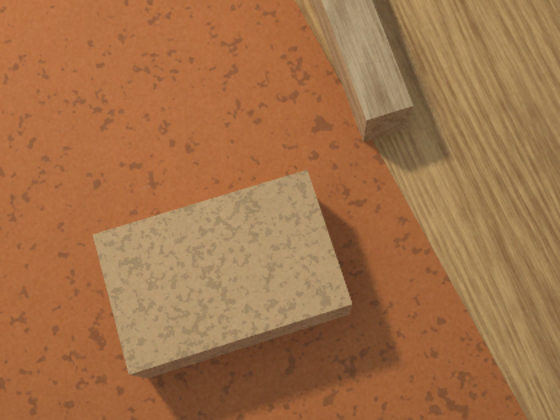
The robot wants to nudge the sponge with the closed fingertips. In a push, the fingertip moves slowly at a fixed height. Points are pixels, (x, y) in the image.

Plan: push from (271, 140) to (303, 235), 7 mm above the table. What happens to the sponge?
It slides, and turns clockwise by about 35° (seen from above).
